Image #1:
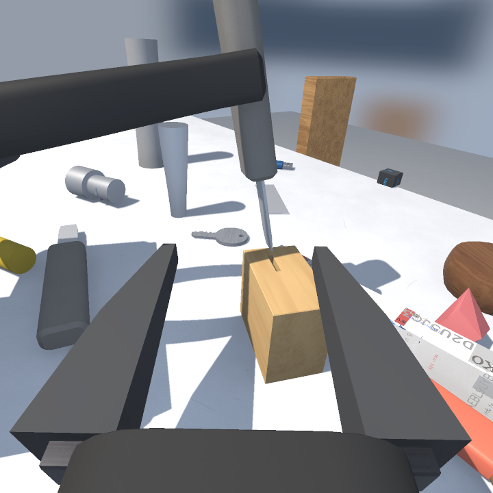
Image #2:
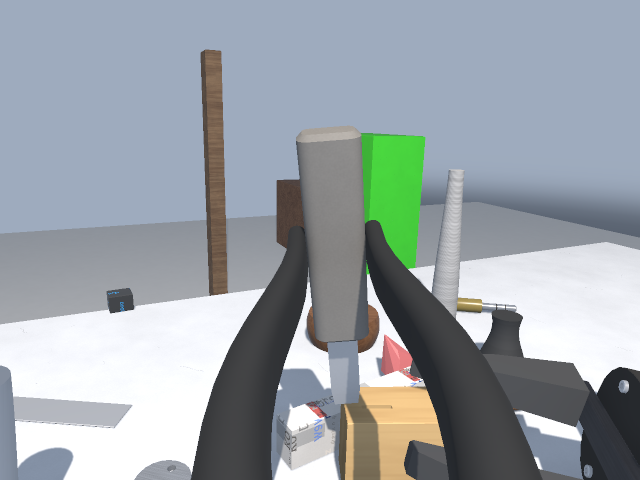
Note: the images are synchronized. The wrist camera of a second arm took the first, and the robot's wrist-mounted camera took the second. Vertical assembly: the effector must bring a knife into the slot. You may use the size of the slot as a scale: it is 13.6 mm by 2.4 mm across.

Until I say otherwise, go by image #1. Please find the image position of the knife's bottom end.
[269, 247]
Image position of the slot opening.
[274, 263]
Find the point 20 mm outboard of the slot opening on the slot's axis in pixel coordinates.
[278, 225]
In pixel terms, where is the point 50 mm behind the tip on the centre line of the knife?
[255, 147]
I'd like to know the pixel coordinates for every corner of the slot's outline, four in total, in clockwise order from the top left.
[267, 255], [272, 255], [281, 271], [276, 271]
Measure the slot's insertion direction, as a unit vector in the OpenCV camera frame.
[-0.05, 0.86, 0.52]
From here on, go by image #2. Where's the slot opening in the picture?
[376, 406]
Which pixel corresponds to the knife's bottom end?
[346, 403]
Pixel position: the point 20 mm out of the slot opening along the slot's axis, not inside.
[379, 366]
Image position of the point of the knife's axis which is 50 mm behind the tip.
[340, 308]
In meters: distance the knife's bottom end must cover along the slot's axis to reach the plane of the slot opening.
0.0007 m
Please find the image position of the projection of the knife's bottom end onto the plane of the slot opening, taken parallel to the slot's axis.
[346, 404]
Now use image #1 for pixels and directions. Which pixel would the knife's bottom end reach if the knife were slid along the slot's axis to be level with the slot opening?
[269, 248]
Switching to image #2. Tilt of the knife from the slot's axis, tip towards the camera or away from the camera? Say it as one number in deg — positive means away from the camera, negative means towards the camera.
11
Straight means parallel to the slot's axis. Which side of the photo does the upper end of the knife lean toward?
The left.
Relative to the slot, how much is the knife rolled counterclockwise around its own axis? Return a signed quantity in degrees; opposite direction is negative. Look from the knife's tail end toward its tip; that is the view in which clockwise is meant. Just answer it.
-2
